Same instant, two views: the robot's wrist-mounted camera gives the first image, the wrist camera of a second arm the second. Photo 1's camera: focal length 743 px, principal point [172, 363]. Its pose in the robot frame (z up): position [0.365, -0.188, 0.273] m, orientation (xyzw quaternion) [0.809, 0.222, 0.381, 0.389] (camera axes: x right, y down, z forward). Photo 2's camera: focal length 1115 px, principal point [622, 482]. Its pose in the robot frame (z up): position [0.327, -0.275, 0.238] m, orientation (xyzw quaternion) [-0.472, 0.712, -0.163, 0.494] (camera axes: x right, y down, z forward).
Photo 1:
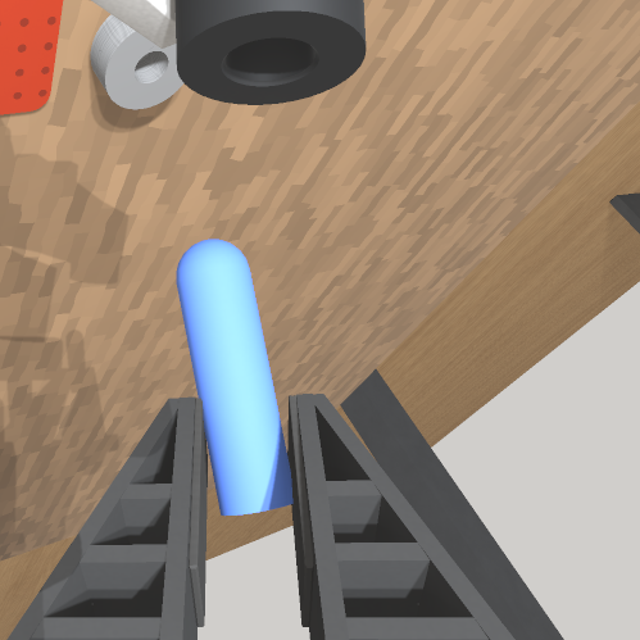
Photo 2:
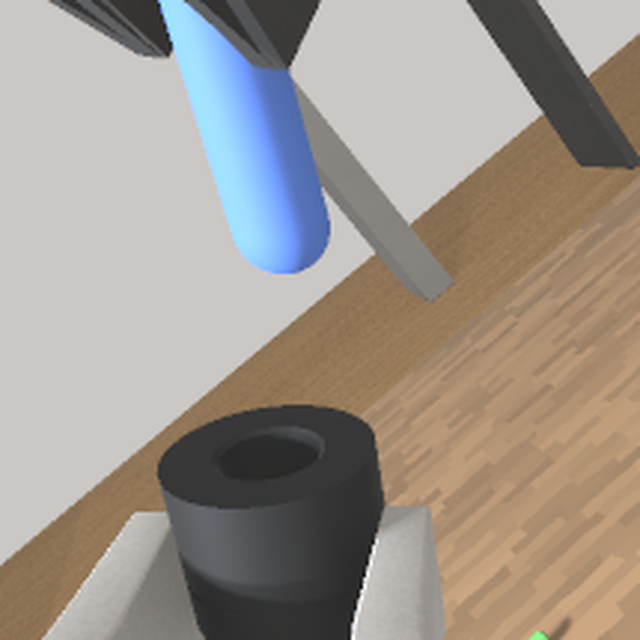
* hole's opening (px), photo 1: [269, 63]
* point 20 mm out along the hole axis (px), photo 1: [274, 192]
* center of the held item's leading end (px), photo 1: [206, 241]
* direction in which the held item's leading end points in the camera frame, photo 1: [-0.18, -0.98, 0.10]
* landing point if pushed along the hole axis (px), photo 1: [201, 68]
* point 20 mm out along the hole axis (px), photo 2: [239, 312]
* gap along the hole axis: 26.9 mm
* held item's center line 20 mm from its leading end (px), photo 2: [243, 94]
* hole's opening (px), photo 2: [268, 452]
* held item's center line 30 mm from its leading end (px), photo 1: [245, 440]
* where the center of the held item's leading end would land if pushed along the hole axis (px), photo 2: [329, 469]
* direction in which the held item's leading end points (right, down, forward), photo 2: [0.16, 0.89, 0.43]
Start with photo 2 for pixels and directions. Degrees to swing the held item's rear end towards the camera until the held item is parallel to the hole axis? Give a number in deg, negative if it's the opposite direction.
7
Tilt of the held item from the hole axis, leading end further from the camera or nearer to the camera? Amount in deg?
nearer, 7 degrees
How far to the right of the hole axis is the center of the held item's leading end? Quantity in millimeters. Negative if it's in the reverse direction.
7.2
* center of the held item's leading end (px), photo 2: [294, 271]
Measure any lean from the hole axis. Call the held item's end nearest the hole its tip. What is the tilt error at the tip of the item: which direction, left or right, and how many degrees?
Right, 6°
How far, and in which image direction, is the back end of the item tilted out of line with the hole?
6° to the left
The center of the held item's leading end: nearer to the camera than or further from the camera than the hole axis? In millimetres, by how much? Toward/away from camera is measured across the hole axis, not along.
nearer, 7.5 mm
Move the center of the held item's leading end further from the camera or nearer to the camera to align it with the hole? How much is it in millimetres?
further, 7.5 mm
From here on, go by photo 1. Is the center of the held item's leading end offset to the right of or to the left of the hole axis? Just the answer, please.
left
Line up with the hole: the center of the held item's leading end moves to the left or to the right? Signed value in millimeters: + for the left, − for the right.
-10.4
